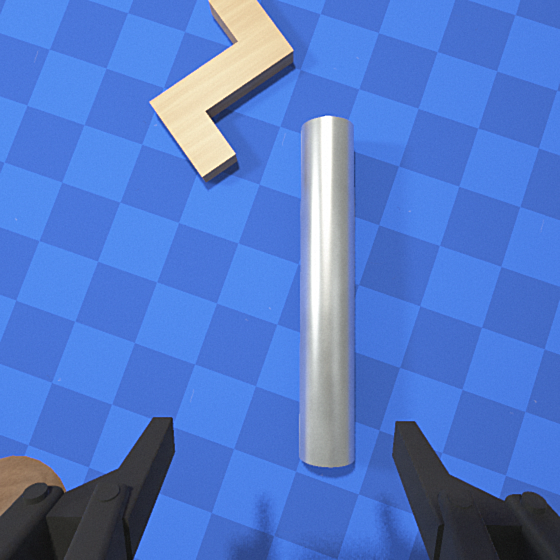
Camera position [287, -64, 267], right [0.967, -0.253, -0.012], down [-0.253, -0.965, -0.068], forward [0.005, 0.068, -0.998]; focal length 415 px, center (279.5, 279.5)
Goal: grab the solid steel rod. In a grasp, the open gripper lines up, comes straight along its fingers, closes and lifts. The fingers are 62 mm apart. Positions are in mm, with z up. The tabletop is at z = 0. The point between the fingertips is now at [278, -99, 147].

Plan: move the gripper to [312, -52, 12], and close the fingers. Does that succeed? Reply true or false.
true

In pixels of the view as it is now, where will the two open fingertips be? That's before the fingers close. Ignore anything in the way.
[269, 279] and [370, 280]
